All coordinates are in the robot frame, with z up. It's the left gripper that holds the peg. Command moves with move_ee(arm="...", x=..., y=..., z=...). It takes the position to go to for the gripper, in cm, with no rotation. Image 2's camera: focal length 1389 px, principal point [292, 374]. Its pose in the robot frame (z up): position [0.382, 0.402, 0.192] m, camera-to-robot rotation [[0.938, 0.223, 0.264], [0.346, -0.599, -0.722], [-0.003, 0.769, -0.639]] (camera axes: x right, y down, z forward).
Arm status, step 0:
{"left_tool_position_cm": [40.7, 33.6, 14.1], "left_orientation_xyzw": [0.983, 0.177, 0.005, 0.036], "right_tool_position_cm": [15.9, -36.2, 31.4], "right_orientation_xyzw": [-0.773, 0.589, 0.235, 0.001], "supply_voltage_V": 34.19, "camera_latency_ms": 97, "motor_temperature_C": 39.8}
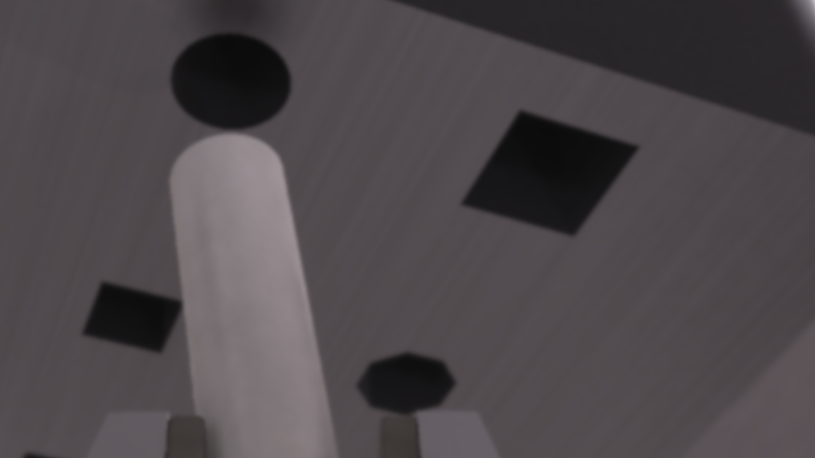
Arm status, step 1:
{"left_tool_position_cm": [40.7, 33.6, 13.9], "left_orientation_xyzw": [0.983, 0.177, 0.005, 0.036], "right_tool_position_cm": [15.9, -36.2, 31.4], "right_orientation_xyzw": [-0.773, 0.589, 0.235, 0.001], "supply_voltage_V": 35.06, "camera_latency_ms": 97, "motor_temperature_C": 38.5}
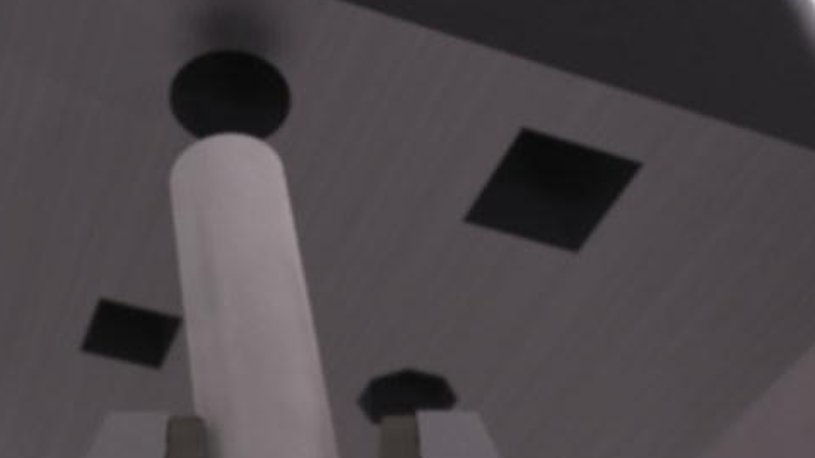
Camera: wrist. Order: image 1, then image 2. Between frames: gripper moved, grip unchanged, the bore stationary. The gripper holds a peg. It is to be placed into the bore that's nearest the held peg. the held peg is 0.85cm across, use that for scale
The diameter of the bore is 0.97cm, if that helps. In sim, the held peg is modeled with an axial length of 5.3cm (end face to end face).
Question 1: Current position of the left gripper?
[40.7, 33.6, 13.9]

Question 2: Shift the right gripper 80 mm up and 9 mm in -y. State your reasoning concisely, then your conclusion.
Now at [15.9, -36.2, 31.4]
Move by [0.0, -0.9, 8.0]
x: 15.9 + 0.0 = 15.9
y: -36.2 - 0.9 = -37.1
z: 31.4 + 8.0 = 39.4
So: move_ee(arm="right", x=15.9, y=-37.1, z=39.4)

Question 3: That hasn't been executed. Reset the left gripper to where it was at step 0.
move_ee(arm="left", x=40.7, y=33.6, z=14.1)

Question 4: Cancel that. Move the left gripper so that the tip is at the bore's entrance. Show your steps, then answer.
Now at [40.7, 33.6, 13.9]
Move by [0.0, 0.1, -0.9]
x: 40.7 + 0.0 = 40.7
y: 33.6 + 0.1 = 33.7
z: 13.9 - 0.9 = 13.0
So: move_ee(arm="left", x=40.7, y=33.7, z=13.0)
